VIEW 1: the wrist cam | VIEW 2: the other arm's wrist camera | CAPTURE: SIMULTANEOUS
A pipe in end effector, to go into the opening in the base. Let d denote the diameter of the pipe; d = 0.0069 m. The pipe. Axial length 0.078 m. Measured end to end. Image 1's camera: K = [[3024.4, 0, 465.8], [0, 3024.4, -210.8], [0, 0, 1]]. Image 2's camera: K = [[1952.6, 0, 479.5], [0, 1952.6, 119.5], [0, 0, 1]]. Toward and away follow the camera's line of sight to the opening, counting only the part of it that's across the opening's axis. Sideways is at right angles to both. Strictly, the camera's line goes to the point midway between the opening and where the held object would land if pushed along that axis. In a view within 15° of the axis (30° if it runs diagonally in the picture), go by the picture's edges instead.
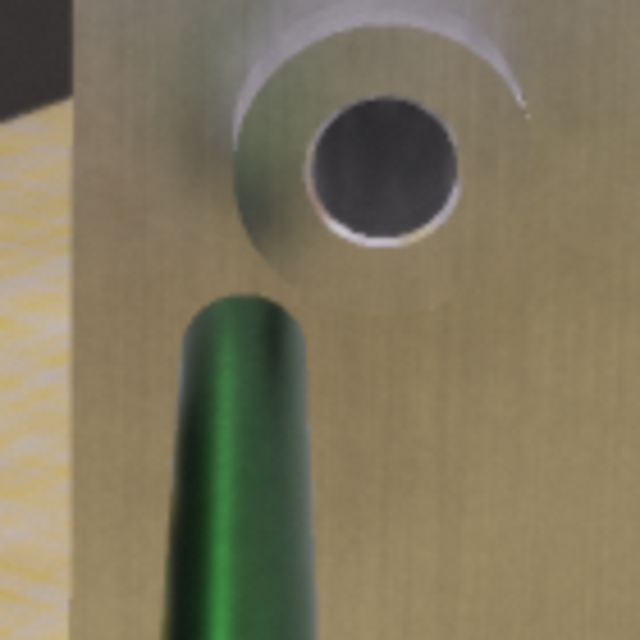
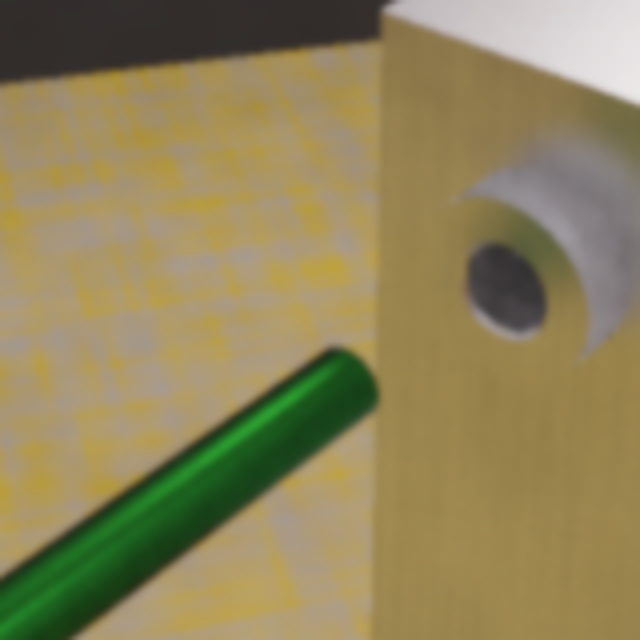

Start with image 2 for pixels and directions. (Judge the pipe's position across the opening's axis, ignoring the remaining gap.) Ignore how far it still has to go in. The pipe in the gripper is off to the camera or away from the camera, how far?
Away from the camera, 10.4 mm.
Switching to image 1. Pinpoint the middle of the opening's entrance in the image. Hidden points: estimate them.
x=384, y=171
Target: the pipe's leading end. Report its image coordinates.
x=243, y=354
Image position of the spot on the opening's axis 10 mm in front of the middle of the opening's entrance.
x=391, y=227
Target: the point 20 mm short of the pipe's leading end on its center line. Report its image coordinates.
x=241, y=503
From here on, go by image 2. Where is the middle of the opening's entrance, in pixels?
x=502, y=290
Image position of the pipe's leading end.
x=348, y=381
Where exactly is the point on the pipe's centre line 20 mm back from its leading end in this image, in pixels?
x=185, y=500
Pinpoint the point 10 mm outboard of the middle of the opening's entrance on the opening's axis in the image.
x=432, y=343
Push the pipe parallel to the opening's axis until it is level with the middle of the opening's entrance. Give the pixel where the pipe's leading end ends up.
x=425, y=324
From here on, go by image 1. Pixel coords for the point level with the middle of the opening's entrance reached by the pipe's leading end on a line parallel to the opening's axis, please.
x=244, y=284
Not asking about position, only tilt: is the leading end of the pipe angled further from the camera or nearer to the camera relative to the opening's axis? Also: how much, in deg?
1 deg further
